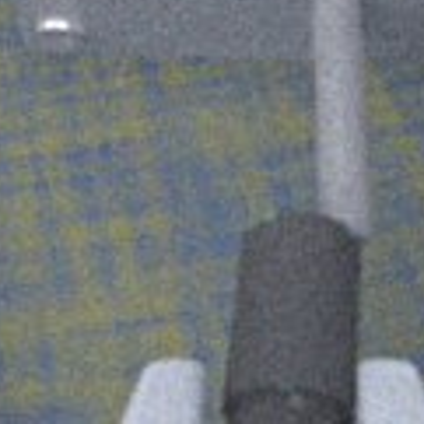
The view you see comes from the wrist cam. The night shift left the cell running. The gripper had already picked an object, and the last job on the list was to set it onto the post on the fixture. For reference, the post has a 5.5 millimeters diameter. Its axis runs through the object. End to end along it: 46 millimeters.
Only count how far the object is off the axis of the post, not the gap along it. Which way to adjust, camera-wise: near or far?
Far.
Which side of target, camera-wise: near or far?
Near.
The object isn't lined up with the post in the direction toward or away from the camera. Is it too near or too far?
Too near
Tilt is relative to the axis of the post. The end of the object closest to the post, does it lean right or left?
It leans right.
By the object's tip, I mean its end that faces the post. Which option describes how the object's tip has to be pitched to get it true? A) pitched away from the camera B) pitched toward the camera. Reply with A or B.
B
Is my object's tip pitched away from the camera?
Yes.
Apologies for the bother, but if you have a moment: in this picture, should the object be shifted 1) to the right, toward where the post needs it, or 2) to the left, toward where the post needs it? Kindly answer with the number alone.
1
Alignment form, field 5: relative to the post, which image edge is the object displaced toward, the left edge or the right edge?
Left edge
